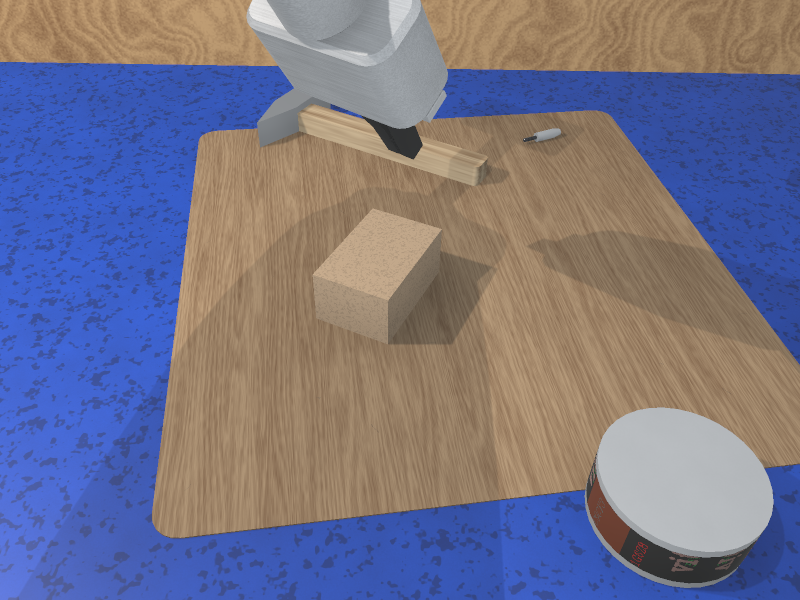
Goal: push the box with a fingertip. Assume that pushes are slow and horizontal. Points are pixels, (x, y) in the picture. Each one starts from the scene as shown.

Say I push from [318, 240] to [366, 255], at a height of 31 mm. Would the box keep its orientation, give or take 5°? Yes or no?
Yes

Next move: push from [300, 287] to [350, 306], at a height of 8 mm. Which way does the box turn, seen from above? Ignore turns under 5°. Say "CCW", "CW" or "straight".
CCW

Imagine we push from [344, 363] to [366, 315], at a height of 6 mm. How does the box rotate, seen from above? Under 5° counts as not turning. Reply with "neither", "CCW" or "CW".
neither
